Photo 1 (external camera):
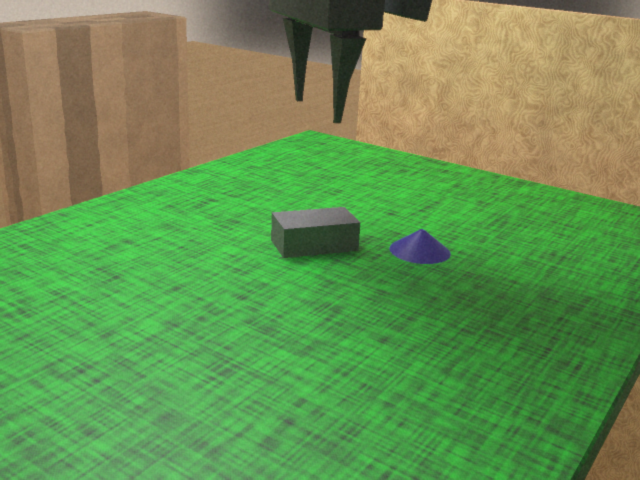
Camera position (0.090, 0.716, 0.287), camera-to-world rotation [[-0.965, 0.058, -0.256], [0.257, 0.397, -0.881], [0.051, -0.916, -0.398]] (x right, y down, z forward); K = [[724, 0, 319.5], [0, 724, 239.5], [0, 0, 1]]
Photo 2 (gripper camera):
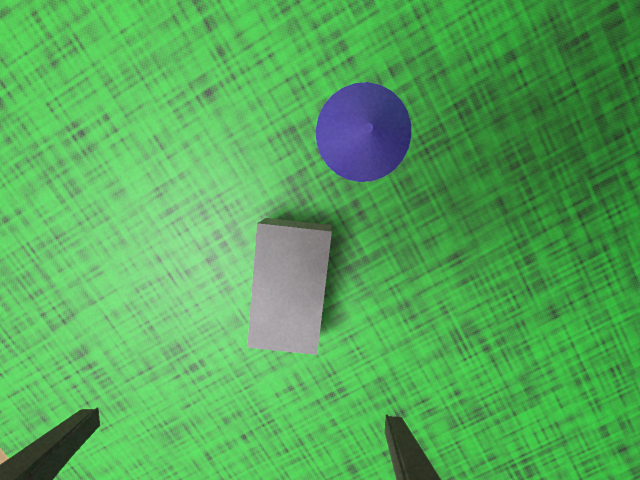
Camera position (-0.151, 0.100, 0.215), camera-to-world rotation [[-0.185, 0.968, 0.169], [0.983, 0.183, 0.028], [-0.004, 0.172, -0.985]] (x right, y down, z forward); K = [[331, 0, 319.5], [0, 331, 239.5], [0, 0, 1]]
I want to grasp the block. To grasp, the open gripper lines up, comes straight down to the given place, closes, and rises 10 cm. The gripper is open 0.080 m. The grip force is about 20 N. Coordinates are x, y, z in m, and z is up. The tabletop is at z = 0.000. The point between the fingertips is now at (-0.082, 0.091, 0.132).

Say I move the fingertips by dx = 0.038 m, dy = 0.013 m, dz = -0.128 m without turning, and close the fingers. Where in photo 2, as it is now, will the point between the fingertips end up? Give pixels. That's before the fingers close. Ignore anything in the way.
(296, 338)

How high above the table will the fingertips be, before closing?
0.004 m

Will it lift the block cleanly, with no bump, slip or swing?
No.
